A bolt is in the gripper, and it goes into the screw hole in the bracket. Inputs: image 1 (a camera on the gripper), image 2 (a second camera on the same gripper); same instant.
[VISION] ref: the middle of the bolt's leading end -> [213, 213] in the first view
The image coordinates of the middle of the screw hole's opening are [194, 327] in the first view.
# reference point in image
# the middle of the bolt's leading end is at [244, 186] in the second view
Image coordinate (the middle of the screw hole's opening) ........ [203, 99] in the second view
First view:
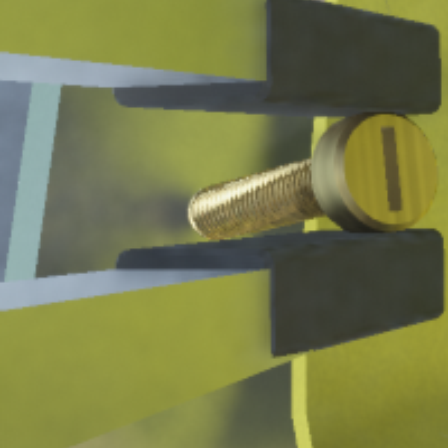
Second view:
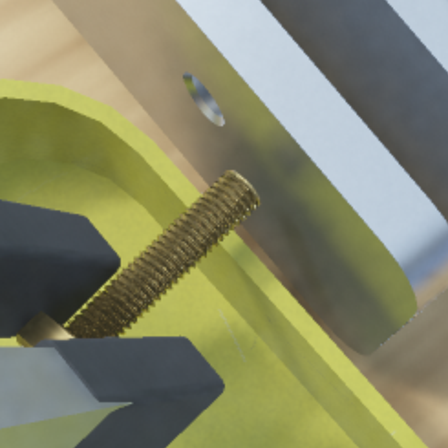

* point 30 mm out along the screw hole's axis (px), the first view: [351, 341]
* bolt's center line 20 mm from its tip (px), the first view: [317, 187]
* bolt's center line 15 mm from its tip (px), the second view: [156, 270]
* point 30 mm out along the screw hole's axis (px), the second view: [2, 241]
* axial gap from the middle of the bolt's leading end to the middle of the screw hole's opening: 3.6 mm
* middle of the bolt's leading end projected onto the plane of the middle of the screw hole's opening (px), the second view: [266, 170]
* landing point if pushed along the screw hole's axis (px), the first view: [196, 213]

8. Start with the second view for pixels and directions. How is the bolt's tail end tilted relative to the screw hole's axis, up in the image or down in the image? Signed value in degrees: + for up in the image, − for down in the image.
-6

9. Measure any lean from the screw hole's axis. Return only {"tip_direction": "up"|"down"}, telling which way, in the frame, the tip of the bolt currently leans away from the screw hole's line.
{"tip_direction": "up"}
